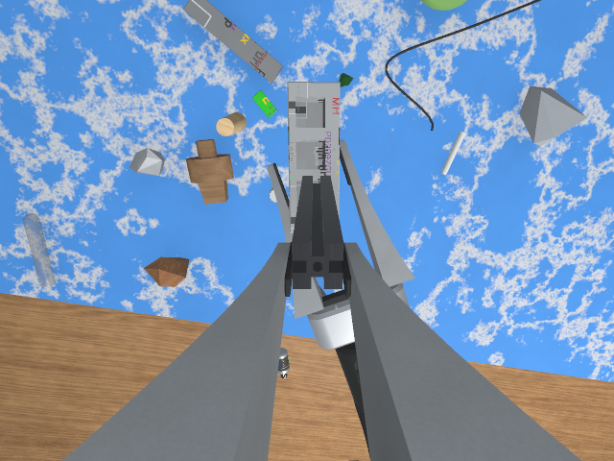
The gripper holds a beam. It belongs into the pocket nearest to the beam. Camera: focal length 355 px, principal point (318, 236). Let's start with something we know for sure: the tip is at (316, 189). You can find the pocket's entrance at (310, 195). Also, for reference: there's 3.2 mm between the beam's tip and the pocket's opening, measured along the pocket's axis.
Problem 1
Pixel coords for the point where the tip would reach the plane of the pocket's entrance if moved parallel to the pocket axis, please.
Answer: (316, 189)
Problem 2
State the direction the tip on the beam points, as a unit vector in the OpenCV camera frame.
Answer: [-0.01, -0.36, 0.93]
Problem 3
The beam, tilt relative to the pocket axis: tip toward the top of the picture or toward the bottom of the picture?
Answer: up
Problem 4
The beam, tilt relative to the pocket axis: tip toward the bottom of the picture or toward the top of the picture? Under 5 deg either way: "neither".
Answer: up
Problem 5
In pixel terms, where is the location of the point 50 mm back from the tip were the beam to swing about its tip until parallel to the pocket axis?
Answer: (322, 193)
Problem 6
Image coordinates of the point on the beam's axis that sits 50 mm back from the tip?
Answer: (316, 209)
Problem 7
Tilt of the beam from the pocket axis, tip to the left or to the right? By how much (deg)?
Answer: right, 3 deg
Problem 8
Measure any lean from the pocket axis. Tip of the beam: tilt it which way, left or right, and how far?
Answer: 3° to the left
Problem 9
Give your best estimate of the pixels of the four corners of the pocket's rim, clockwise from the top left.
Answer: (296, 181), (325, 181), (325, 209), (296, 209)
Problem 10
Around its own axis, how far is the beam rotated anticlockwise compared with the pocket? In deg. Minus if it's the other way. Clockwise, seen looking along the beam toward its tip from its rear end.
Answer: 0
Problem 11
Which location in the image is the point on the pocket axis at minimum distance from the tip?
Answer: (311, 195)
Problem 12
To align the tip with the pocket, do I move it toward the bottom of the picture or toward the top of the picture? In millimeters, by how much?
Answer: down, 4.4 mm
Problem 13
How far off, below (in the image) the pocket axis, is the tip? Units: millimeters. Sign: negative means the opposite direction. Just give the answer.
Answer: -4.4
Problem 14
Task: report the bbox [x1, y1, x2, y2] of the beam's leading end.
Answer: [302, 175, 330, 203]
